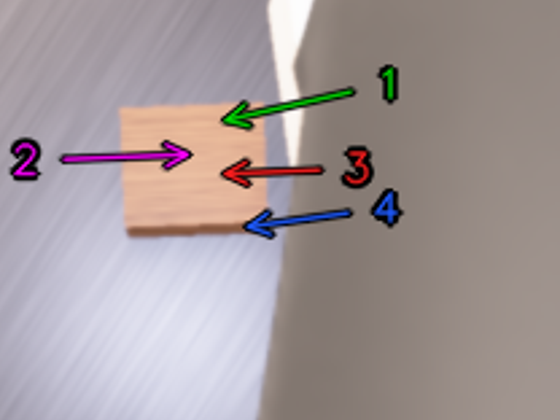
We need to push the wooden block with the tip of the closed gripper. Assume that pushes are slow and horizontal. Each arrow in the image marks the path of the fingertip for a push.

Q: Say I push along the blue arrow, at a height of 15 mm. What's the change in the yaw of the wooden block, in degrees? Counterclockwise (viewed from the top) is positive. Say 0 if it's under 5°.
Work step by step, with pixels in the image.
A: The push goes from [348, 213] to [248, 226].
In the image, it goes mostly left.
The center of mass is at [193, 172].
The push's line passes below the center of mass.
Pushing left, below the center of mass, turns it clockwise.
Answer: -9
